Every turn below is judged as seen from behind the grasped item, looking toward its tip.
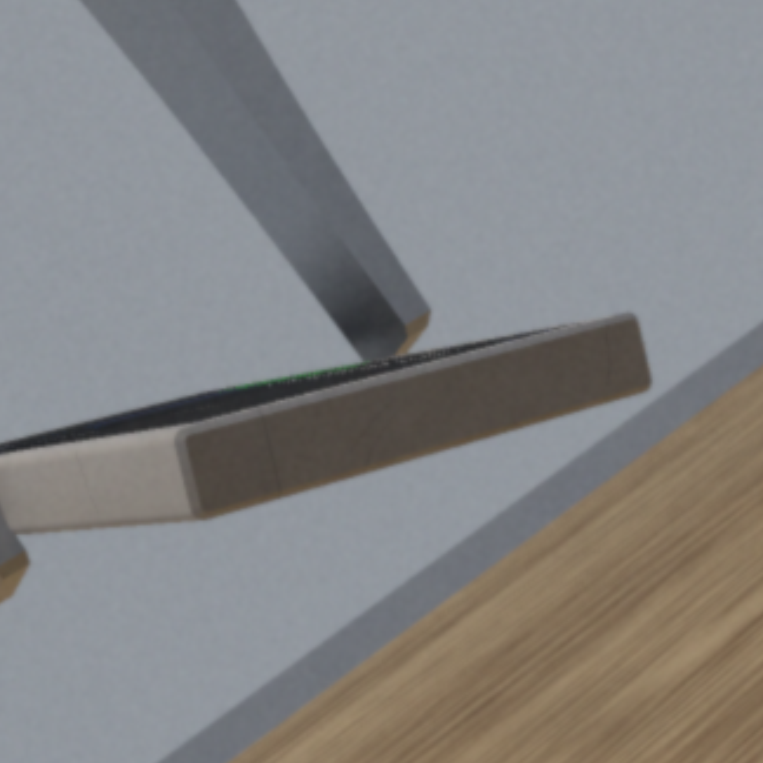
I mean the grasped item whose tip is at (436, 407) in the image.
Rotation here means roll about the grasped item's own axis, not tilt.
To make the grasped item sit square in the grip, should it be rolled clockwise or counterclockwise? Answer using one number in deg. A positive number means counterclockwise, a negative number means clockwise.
-15
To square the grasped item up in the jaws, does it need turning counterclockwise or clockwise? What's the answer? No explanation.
clockwise
